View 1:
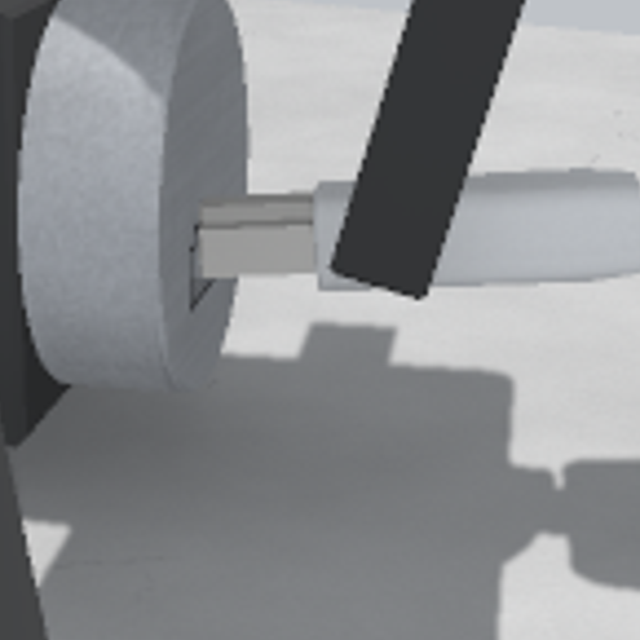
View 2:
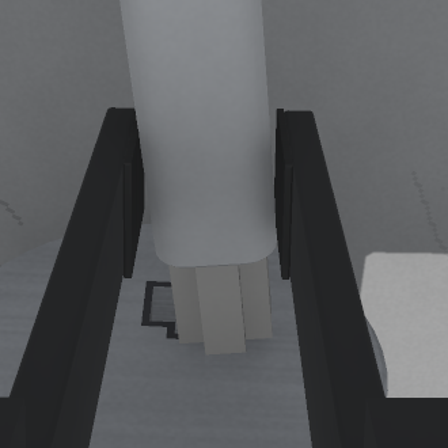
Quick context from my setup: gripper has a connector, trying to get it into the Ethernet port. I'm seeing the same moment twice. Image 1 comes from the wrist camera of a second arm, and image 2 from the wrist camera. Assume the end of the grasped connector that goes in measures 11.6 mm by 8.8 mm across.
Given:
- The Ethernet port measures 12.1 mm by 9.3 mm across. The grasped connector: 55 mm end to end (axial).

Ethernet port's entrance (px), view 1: [201, 266]
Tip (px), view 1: [203, 241]
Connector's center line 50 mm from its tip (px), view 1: [595, 223]
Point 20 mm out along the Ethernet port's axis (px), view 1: [349, 275]
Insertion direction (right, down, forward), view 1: [-0.94, -0.06, 0.34]
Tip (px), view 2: [226, 323]
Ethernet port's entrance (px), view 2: [197, 305]
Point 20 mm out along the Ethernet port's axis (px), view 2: [205, 178]
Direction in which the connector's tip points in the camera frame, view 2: [0.04, 0.82, 0.58]
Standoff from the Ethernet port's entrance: 1 mm
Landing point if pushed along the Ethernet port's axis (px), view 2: [225, 330]
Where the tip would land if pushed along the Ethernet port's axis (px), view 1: [195, 241]
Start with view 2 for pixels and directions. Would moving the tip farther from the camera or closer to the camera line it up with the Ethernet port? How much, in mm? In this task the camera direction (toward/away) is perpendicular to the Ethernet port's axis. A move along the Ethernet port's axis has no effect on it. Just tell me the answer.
Farther, 5 mm
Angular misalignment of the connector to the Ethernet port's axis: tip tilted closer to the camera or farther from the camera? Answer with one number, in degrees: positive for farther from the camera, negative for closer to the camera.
+4.1
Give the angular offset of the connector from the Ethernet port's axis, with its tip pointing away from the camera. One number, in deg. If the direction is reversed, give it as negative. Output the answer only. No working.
+4.1
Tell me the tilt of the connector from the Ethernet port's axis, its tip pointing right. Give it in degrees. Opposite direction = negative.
+7.6
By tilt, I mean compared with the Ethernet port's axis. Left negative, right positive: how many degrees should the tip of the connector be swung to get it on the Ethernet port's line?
-7.6°
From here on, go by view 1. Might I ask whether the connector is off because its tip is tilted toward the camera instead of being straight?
Yes
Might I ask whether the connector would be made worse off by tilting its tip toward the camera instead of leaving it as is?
Yes
